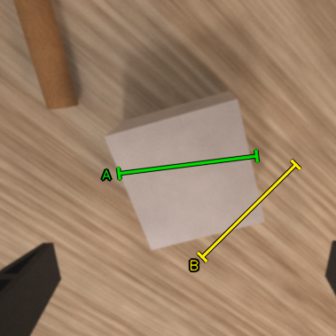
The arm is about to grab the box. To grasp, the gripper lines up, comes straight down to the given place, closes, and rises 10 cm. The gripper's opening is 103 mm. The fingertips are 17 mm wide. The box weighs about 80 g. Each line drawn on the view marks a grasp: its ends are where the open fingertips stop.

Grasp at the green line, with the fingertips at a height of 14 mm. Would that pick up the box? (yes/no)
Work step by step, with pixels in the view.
Open fingertips: (119, 173) and (256, 156)
Way in: clear.
The fingers overlap it by 33 mm from their tips.
Width at the pads: 84 mm
Once gripped, the pads press on it about 5° from head-on.
Weight: about 80 g
Center of mass: (190, 169), 1 mm horizontally from the middle of where it's gripped
The pads can hold that.
Answer: yes
